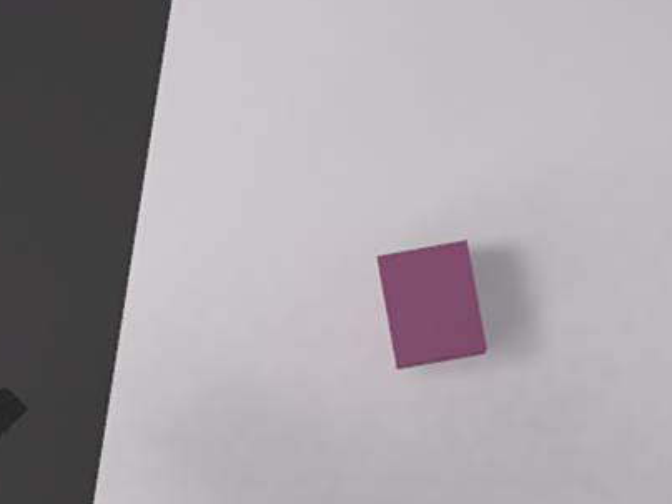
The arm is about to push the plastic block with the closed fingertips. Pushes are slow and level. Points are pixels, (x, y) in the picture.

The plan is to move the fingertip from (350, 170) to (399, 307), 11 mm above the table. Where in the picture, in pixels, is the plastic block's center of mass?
(431, 305)

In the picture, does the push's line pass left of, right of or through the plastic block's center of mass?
Left of it

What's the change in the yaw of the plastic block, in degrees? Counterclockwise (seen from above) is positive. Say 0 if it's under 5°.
37
